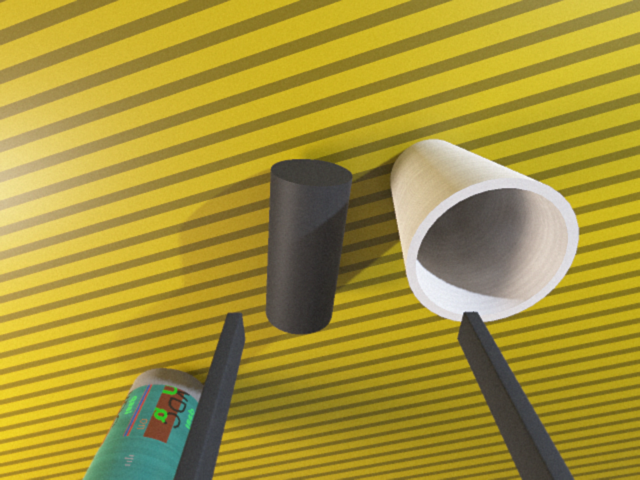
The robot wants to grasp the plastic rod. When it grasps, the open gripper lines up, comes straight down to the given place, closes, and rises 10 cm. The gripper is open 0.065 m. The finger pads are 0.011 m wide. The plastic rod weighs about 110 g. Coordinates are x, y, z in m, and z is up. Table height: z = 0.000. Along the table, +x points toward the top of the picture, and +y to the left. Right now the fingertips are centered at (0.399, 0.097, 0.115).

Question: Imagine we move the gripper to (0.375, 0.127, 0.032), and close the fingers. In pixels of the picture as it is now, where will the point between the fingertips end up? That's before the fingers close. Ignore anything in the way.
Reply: (281, 252)

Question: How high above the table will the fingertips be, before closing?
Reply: 0.032 m

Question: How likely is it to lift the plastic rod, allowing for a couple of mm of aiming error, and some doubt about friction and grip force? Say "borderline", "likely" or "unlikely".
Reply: unlikely

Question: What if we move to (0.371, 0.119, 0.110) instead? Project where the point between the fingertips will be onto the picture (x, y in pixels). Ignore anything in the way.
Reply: (285, 377)

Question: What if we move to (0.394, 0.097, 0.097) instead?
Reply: (347, 301)
